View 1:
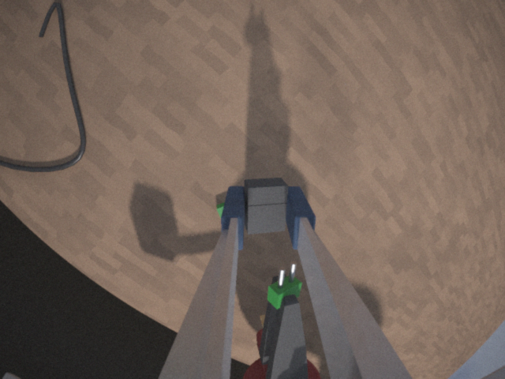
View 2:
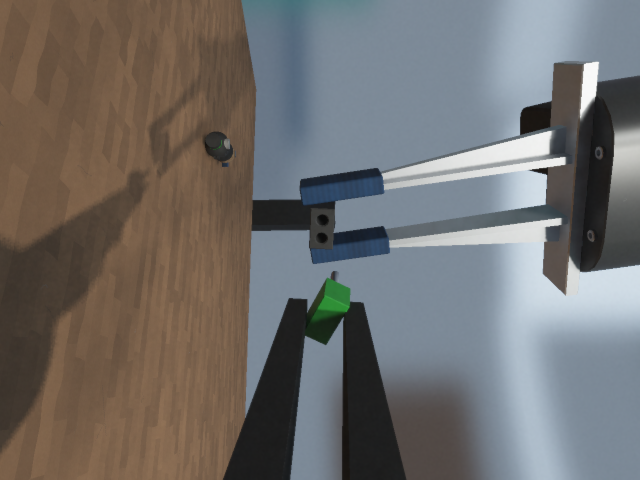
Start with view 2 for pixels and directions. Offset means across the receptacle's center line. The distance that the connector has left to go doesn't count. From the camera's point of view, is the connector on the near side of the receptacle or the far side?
The far side.

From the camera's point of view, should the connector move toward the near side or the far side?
Toward the near side.

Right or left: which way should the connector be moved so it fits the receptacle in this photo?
left

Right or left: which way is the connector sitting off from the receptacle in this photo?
right

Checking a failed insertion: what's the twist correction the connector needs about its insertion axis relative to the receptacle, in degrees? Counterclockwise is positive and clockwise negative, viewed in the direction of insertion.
23°

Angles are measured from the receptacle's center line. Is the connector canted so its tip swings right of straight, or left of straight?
Right

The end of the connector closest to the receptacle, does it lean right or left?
It leans right.

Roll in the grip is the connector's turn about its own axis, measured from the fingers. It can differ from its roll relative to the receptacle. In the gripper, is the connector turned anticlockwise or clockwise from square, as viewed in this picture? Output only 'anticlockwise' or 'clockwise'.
clockwise

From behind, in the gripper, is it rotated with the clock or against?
with

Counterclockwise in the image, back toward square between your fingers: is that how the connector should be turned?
Yes
